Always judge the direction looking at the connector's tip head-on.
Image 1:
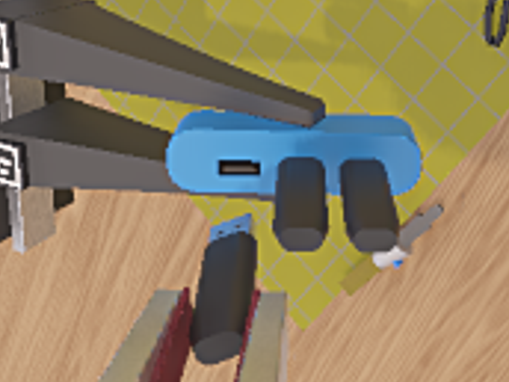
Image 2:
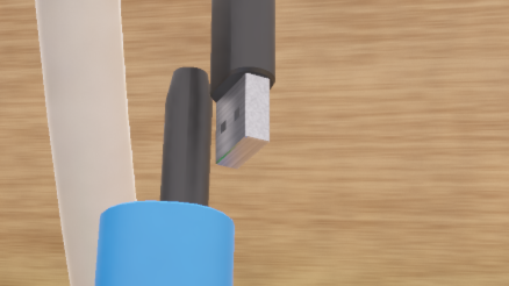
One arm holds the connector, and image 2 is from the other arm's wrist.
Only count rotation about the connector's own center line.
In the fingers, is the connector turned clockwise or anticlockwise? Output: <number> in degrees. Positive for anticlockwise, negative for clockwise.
-21
